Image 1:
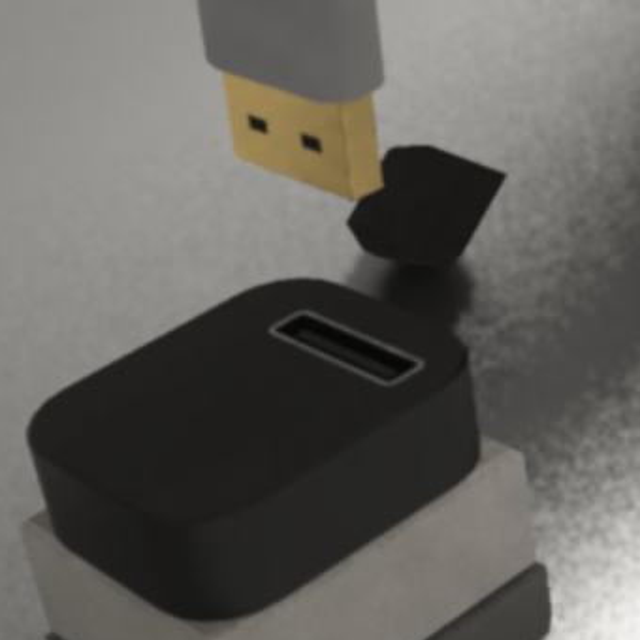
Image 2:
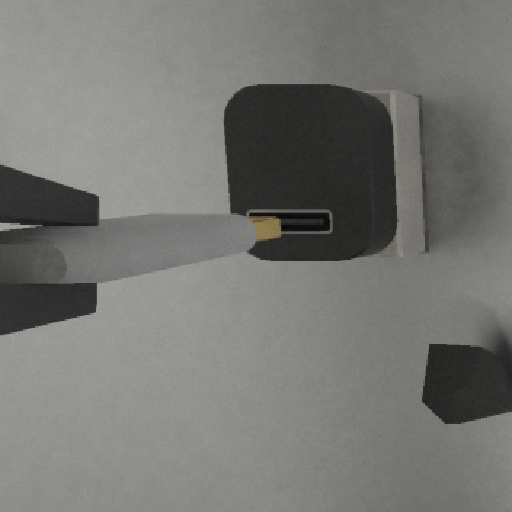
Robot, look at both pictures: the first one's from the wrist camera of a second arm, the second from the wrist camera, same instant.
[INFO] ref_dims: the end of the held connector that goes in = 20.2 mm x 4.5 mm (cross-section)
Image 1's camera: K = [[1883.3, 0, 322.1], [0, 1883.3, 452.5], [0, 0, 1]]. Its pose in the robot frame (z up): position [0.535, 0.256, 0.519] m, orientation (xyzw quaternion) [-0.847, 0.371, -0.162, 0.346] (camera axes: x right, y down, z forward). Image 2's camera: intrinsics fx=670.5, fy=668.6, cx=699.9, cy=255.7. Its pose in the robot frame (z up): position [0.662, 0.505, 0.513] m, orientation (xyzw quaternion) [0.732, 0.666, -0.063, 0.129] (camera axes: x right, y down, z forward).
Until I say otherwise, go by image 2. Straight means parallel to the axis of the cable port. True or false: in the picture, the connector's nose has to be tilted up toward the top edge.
False
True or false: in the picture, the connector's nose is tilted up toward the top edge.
True
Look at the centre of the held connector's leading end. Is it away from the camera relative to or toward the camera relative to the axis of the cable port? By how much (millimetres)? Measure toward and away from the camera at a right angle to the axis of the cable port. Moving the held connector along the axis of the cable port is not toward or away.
1.0 mm toward
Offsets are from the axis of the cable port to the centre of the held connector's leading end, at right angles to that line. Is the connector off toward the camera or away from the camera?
toward the camera
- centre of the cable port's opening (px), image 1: (344, 347)
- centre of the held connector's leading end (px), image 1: (307, 172)
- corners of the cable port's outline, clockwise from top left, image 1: (271, 330), (302, 312), (421, 364), (389, 383)
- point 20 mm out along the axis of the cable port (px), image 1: (315, 187)
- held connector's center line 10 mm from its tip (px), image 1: (294, 84)
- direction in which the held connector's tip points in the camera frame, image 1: [0.12, 0.84, 0.53]
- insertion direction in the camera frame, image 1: [0.16, 0.82, 0.54]
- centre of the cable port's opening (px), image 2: (289, 221)
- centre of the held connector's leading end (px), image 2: (235, 227)
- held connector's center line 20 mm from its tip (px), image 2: (164, 238)
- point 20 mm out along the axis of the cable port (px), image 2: (235, 226)
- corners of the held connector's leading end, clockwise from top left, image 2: (189, 216), (280, 217), (282, 237), (191, 237)
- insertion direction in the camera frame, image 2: [0.00, -0.11, 0.99]
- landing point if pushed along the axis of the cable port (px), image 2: (293, 221)
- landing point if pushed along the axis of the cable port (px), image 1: (338, 344)
